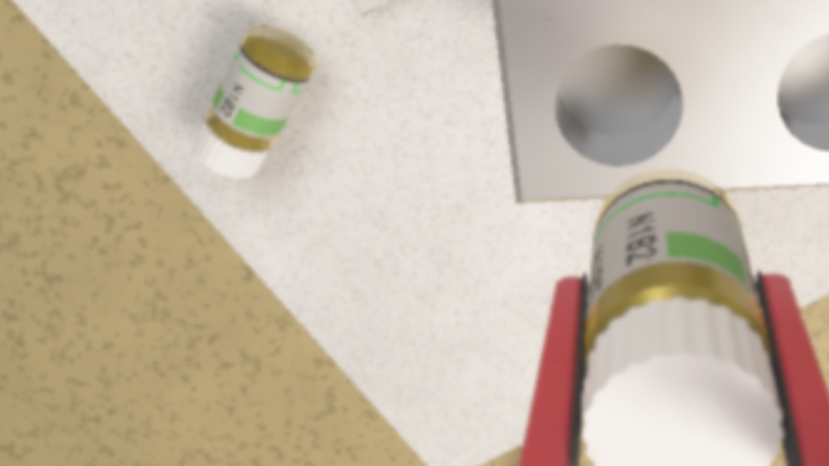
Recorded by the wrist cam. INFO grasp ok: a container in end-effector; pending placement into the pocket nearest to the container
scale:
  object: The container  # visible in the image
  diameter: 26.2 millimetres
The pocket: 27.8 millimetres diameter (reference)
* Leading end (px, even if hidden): (666, 230)
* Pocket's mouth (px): (618, 107)
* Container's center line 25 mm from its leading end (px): (672, 308)
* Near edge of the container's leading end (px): (661, 174)
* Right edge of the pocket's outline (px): (683, 100)
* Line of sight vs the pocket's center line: 20°
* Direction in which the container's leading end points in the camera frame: [0.03, -0.43, 0.90]
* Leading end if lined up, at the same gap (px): (622, 182)
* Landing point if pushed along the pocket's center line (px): (655, 147)
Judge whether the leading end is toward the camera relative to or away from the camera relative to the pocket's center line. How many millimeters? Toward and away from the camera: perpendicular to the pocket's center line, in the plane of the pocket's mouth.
Away, 10 mm
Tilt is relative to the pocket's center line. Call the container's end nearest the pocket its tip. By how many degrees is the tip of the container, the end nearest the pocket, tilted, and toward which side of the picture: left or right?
2° to the right
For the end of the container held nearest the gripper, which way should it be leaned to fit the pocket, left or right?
right
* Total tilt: 2°
